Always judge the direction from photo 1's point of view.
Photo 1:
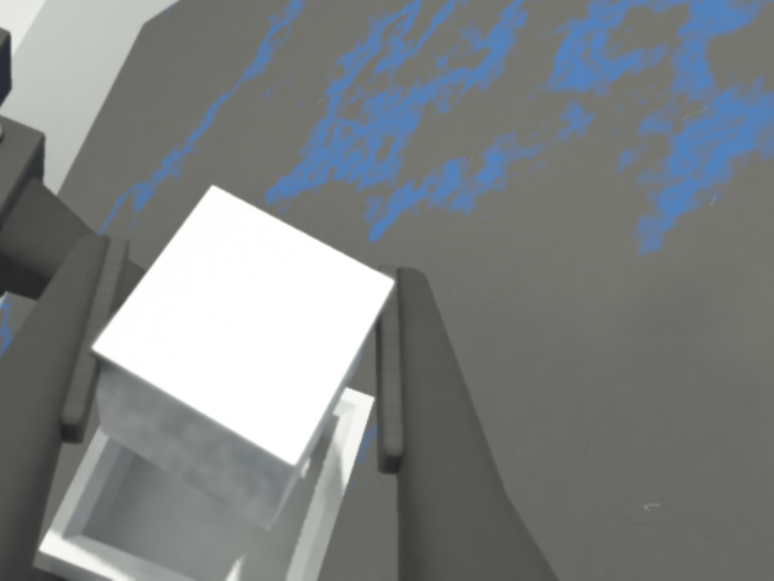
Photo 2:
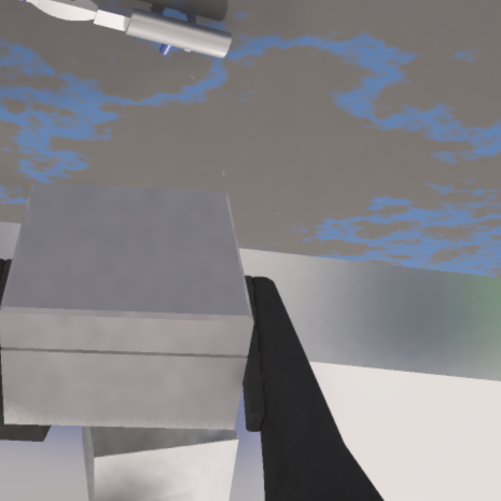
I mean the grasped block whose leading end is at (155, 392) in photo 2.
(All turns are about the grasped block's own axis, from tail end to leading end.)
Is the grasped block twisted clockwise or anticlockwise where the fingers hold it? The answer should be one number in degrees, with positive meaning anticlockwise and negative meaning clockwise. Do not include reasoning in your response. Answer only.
-24.0
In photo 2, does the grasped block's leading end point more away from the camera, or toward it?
toward
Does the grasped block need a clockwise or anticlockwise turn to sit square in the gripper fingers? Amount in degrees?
anticlockwise, 24.0°
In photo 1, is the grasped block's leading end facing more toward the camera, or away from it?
away
